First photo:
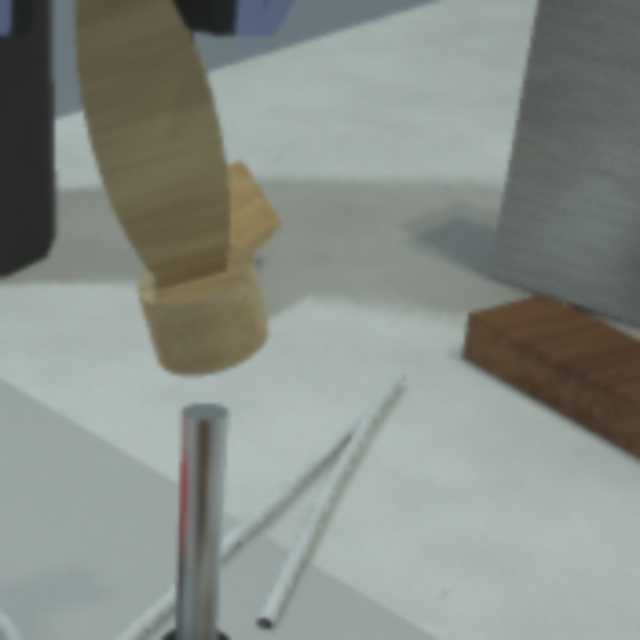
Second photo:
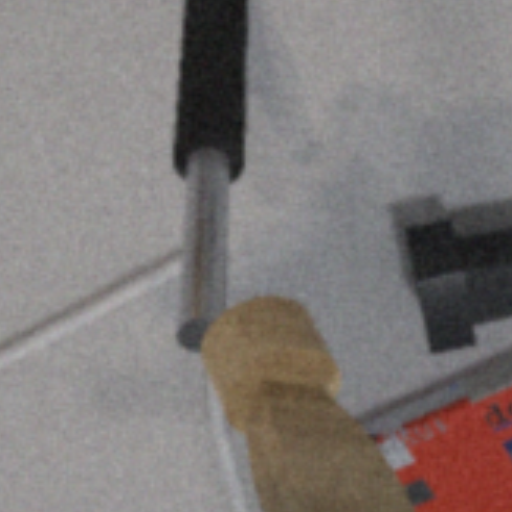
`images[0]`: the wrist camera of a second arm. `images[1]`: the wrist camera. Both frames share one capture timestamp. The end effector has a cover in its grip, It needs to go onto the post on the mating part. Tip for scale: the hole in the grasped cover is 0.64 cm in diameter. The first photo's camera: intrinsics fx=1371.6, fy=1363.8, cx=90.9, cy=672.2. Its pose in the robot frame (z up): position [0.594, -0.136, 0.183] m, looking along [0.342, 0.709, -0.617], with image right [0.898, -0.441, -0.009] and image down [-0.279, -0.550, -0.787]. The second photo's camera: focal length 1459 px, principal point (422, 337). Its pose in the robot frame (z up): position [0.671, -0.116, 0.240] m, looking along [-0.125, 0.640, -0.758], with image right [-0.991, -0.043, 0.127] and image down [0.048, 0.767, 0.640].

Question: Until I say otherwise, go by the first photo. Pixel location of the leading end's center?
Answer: (213, 346)

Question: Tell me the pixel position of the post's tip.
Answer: (205, 411)

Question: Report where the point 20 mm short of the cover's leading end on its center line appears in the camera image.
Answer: (167, 176)

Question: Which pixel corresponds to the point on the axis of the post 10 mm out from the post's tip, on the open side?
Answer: (208, 334)

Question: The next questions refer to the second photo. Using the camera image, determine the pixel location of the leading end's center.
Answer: (256, 338)

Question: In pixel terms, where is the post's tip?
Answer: (200, 336)

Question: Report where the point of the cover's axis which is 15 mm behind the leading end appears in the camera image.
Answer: (302, 434)

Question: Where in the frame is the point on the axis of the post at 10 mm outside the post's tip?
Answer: (198, 396)

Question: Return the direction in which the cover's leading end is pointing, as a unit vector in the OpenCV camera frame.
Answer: [-0.39, -0.66, 0.64]

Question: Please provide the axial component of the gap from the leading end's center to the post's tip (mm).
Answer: 13.6

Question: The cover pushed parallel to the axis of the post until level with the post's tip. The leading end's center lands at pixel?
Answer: (257, 255)

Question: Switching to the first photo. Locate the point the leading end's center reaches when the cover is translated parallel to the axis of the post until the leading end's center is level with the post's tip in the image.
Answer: (208, 458)

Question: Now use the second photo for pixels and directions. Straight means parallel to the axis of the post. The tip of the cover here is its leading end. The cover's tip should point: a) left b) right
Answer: b

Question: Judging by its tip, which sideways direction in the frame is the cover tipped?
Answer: Left

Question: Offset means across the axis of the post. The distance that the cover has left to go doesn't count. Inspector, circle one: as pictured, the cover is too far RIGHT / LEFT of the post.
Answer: Right

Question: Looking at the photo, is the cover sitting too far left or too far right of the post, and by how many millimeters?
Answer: Too far right, 6.3 mm

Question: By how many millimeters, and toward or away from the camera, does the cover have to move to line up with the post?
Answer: 13.5 mm away from the camera.

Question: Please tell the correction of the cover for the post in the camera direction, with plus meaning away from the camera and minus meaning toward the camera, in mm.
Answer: +13.5 mm

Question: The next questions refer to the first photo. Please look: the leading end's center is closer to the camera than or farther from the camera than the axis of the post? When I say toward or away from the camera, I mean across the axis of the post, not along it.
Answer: closer
